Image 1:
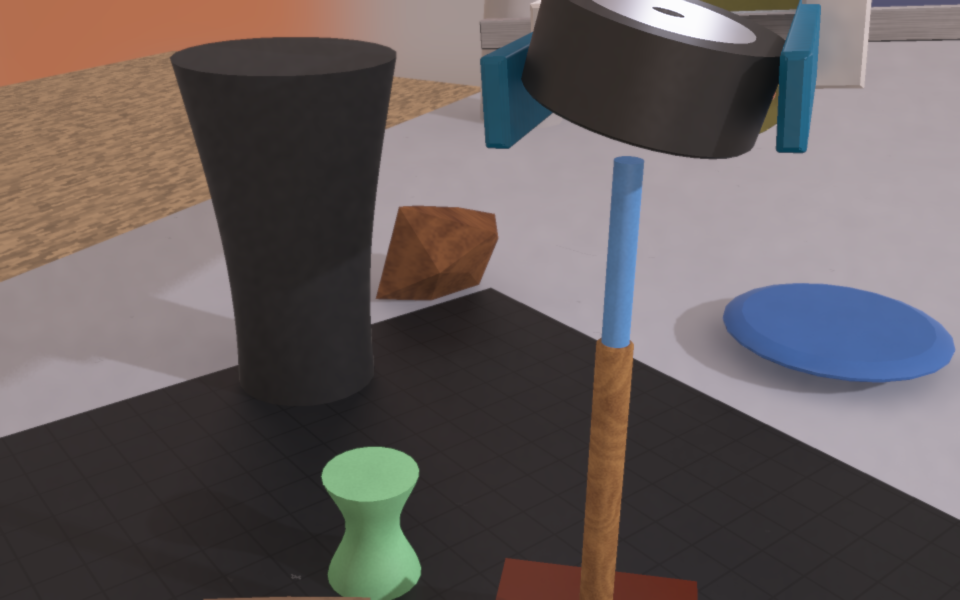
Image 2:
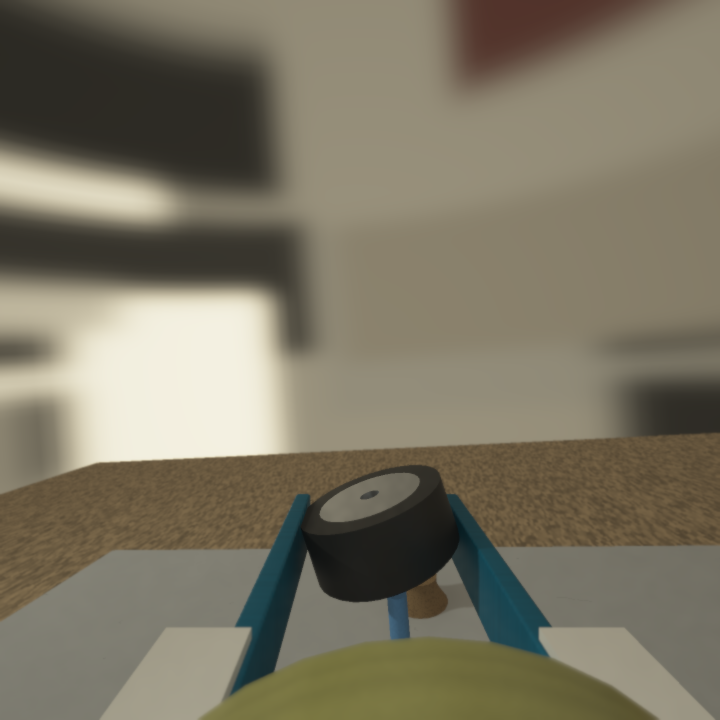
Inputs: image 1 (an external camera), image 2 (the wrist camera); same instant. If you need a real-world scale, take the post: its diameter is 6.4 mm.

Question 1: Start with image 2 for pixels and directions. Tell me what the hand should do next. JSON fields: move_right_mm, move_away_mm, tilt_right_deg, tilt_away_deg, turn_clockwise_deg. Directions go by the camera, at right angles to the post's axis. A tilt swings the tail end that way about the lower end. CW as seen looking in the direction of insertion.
{"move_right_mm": 1.5, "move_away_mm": -3.5, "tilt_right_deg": 14, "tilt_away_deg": 0, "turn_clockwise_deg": 0}
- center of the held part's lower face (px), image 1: (636, 110)
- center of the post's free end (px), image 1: (629, 160)
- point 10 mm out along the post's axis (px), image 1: (632, 113)
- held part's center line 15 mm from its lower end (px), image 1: (660, 38)
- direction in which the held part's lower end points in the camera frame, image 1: [-0.23, 0.85, 0.48]
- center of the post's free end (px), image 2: (396, 593)
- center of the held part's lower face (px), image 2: (388, 552)
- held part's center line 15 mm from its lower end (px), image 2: (374, 509)
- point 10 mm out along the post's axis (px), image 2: (394, 562)
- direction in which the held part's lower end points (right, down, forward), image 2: [0.32, 0.95, -0.02]
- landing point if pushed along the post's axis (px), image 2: (391, 586)
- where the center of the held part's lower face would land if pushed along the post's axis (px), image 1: (632, 165)
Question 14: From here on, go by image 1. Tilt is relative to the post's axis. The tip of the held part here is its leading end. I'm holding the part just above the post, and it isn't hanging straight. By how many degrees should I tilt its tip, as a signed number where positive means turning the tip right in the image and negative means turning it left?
13.4°
